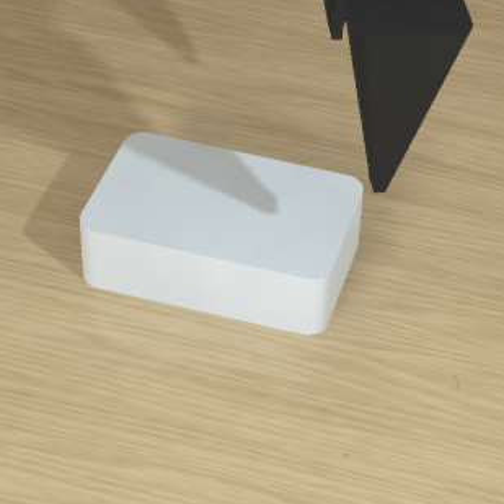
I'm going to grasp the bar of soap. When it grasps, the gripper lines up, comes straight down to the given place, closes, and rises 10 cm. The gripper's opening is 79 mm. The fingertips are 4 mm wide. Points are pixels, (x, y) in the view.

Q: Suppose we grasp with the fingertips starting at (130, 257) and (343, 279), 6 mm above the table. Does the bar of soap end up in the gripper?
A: No.
